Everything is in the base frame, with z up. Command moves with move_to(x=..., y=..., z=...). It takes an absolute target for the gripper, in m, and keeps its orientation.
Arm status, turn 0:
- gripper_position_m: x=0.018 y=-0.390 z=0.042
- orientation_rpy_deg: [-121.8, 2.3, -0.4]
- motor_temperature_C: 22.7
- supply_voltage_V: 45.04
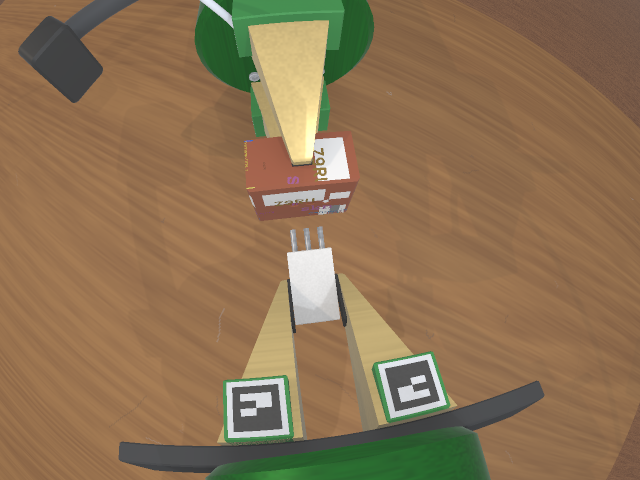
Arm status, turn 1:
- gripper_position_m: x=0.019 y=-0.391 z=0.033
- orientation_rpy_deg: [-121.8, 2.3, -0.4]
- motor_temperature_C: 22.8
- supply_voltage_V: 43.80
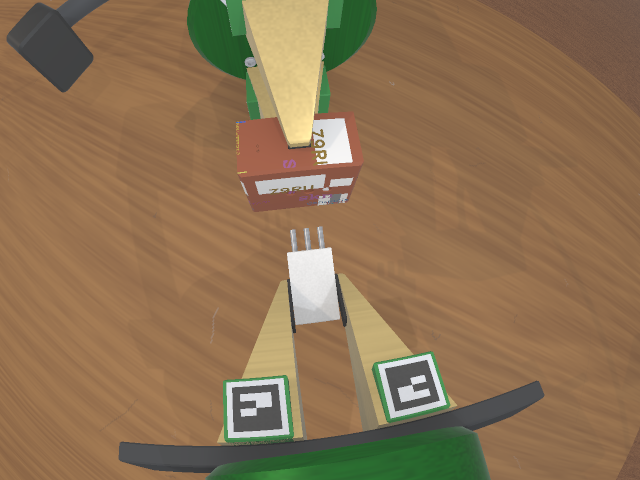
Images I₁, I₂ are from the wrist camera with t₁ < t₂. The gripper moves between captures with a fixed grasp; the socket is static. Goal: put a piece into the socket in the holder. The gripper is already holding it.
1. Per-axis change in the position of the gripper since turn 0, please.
x=0.001 y=-0.001 z=-0.009

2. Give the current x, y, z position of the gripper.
x=0.019 y=-0.391 z=0.033

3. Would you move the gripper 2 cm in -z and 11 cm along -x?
move_to(x=-0.091, y=-0.391, z=0.013)
